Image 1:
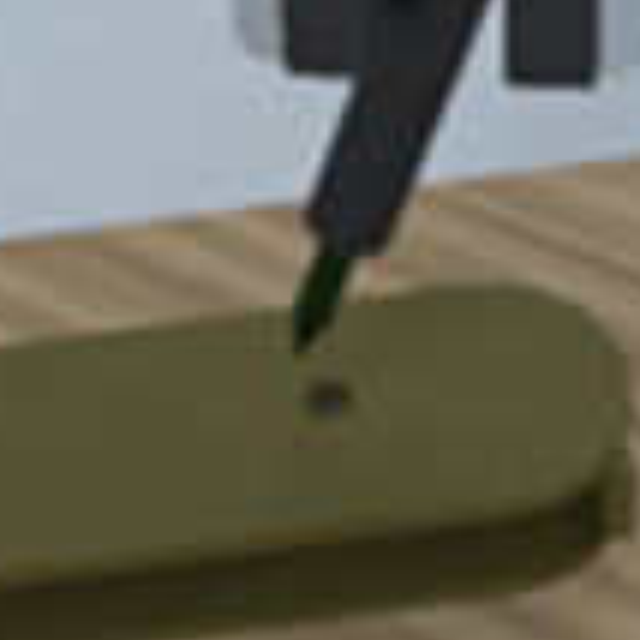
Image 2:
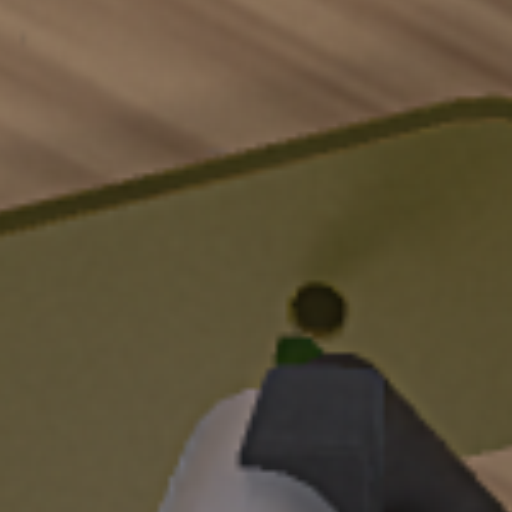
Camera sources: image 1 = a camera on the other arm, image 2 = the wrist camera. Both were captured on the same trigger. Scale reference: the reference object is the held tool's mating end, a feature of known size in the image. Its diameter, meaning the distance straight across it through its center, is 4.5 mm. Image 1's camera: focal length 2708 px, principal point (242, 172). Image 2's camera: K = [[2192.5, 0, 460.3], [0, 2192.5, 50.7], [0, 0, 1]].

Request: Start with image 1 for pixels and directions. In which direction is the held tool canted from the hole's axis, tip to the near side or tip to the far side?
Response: Far side
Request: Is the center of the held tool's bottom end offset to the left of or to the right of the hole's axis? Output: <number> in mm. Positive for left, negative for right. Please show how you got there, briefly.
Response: Tip at (296, 354), hole at (327, 397)
Gap along the axis ≈ 6.9 mm
Pushed straight in, it lands at (299, 400)
Its miss has a component of 27.8 px left
Scale that way ≈ 9.48 px/mm
Offset = 27.8 / 9.48 = 2.9 mm
Answer: 2.9
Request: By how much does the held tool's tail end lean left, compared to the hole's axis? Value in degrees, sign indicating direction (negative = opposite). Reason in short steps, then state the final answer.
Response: Tip at (296, 354)
30 mm back along its center line: (376, 152)
If it were straight, that would be at (279, 135)
The difference has a component of 95.7 px right
At about 10.38 px/mm, that's 95.7 / 10.38 = 9.2 mm
Its tail end leans asin(9.2 / 30) = 18° that way, so its tip points left
Answer: -18
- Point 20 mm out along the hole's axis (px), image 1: (318, 259)
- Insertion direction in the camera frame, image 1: [0.07, 0.75, 0.66]
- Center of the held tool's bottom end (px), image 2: (281, 339)
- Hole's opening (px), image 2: (318, 312)
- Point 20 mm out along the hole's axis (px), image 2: (300, 374)
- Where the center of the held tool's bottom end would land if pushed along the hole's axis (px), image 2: (288, 319)
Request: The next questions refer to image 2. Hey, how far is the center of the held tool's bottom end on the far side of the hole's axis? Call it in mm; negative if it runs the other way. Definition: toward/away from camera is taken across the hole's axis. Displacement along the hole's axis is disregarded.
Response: 1.5
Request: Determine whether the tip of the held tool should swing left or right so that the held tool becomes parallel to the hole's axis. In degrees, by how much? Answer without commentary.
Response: 18° right
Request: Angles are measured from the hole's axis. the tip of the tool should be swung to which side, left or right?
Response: right
